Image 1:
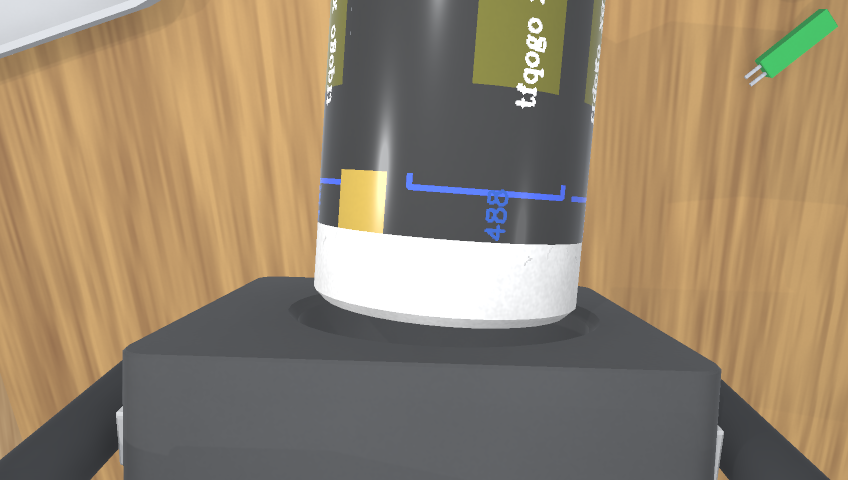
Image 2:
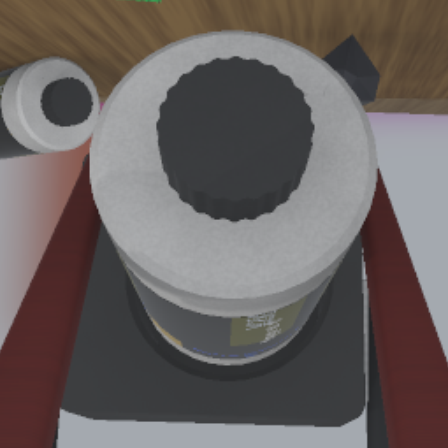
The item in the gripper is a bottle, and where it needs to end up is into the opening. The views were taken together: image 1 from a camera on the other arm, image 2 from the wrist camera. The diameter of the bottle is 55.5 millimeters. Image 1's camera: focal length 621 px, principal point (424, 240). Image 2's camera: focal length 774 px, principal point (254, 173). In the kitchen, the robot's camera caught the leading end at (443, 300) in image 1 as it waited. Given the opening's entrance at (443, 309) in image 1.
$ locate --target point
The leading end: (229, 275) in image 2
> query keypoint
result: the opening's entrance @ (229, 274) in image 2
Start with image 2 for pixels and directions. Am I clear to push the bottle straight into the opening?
No. Swing the bottle's tail end 2° left, pivoting on its leading end. Then slide it straight in.

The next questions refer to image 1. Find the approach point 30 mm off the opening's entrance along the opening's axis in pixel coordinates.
(447, 170)

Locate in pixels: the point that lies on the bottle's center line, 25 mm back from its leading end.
(452, 184)

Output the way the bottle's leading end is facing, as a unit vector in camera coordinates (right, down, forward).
[-0.07, 0.99, 0.08]

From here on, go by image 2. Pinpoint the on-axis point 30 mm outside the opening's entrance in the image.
(226, 249)

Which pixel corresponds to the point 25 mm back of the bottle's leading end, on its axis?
(230, 255)

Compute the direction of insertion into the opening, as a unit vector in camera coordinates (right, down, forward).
[0.00, 0.36, 0.93]

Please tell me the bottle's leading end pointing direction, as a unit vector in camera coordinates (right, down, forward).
[-0.04, 0.35, 0.94]

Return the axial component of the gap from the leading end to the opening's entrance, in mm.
2

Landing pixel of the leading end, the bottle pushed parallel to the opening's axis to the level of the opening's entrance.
(229, 277)

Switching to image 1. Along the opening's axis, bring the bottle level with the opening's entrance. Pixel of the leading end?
(443, 309)
